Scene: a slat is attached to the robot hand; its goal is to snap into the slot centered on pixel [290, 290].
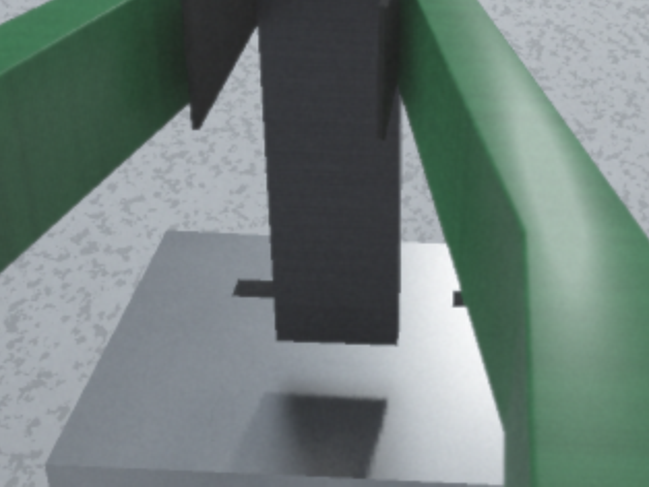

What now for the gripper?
Move the slat 9.1 mm left and 21.5 mm away from the camera. Then push it straight in.
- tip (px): [338, 335]
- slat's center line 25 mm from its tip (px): [336, 225]
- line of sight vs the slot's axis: 49°
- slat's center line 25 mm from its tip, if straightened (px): [337, 225]
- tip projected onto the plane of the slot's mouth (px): [339, 364]
